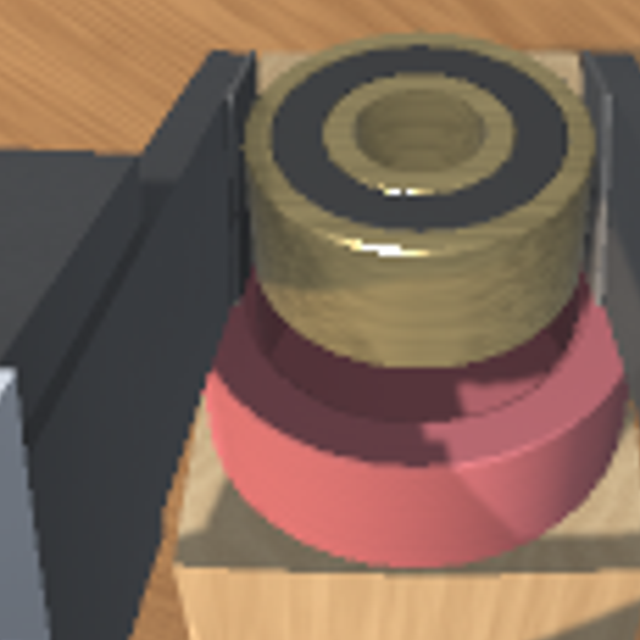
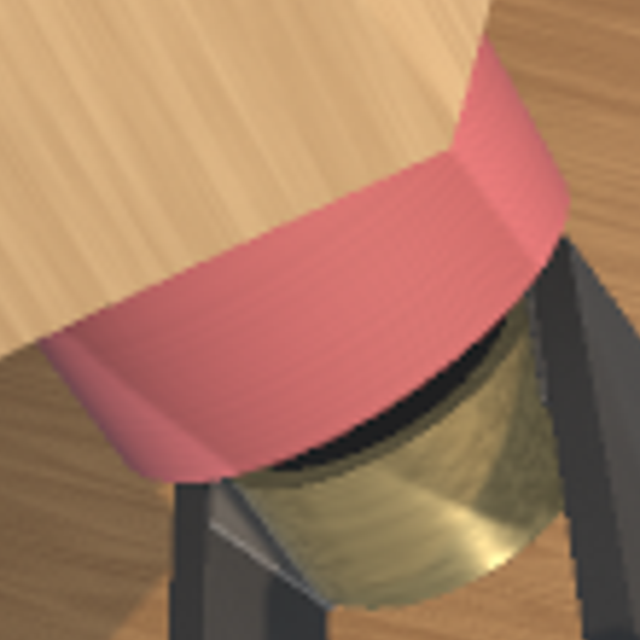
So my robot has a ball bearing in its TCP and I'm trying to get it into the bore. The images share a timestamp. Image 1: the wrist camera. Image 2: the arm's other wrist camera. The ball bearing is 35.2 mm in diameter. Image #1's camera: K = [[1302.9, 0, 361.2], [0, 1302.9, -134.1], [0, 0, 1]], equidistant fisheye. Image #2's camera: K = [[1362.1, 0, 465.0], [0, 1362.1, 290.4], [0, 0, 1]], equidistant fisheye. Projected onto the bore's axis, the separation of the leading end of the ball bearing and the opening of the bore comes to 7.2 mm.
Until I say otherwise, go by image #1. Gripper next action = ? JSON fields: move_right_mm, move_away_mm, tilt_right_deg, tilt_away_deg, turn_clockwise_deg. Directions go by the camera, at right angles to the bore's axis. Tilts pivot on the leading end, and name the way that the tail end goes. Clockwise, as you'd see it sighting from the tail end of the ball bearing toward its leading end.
{"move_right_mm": -0.1, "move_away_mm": 0.3, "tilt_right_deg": 0, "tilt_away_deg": 0, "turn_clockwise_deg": 0}
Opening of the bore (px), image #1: [417, 289]
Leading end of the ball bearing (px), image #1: [418, 245]
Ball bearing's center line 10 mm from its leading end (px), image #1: [419, 175]
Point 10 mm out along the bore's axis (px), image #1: [417, 224]
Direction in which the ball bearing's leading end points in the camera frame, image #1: [0.02, 0.89, 0.46]
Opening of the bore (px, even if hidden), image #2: [335, 307]
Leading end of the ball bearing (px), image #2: [371, 367]
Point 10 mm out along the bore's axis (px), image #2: [386, 386]
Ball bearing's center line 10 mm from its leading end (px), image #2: [420, 442]
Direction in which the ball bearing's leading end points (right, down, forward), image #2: [-0.47, -0.79, -0.40]
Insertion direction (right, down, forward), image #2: [-0.47, -0.79, -0.40]
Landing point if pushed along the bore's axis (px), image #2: [334, 309]
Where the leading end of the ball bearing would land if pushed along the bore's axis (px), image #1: [418, 291]
